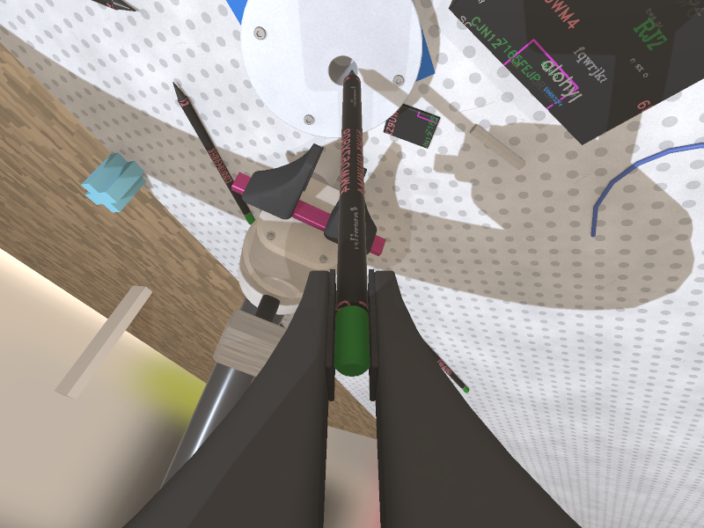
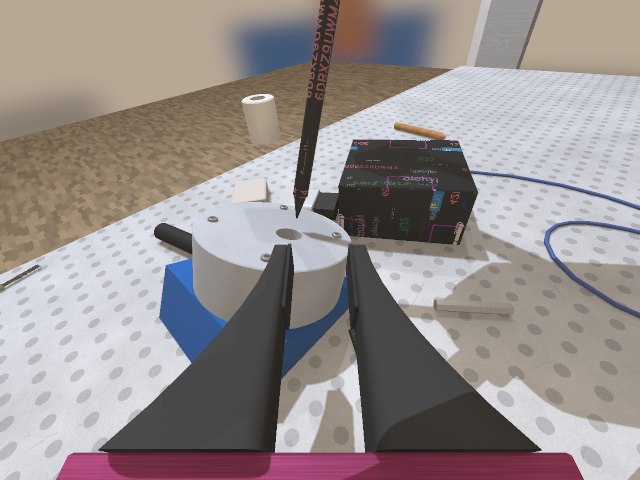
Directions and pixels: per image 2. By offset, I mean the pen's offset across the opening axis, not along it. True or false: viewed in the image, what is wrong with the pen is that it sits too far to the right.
True
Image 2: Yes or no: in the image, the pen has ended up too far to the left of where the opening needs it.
No
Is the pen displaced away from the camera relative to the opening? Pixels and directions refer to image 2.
Yes
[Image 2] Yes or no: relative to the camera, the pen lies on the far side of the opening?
Yes
